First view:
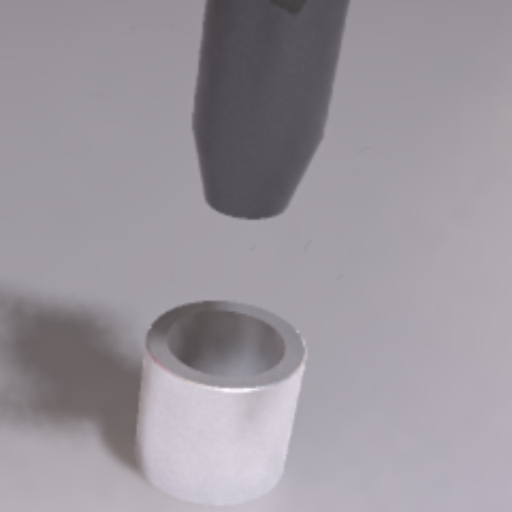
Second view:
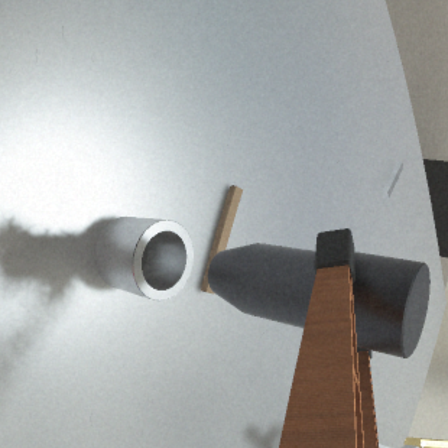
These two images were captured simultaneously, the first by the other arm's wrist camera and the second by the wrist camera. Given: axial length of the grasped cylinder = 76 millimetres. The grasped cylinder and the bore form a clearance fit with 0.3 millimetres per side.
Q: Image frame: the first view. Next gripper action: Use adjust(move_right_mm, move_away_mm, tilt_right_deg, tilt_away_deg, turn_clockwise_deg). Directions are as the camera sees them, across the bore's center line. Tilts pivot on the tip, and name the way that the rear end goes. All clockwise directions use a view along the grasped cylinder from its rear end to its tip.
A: adjust(0.1, 0.0, 0, 0, 0)
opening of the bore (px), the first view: (225, 342)
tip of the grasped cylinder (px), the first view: (246, 198)
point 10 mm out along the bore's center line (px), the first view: (231, 305)
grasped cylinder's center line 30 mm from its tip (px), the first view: (268, 56)
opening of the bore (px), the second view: (165, 260)
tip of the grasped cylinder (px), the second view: (223, 272)
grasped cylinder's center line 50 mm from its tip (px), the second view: (339, 295)
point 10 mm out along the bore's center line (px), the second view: (179, 263)
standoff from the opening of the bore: 35.8 mm
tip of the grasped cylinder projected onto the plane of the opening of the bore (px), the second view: (165, 260)
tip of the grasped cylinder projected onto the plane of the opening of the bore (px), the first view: (225, 342)
